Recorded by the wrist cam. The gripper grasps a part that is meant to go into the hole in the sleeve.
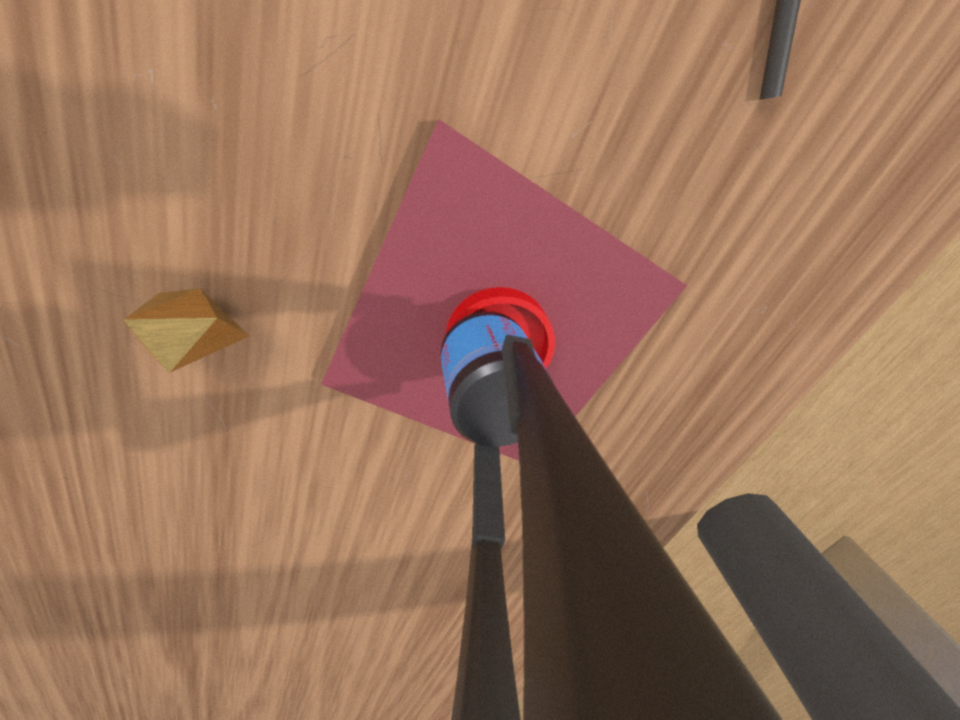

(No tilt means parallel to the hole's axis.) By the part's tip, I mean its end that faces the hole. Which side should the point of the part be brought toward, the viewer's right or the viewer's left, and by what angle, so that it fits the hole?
The viewer's right, 6°
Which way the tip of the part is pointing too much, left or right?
It points too much to the left.
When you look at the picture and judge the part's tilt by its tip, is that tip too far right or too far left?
The tip is too far left.
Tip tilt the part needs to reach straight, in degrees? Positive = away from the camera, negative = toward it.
+2°
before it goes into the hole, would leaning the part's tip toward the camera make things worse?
yes
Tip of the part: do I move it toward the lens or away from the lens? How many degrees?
Away from the lens, 2°
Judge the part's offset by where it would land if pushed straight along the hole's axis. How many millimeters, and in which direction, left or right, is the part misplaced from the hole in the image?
7 mm, left
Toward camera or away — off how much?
3 mm toward the camera.
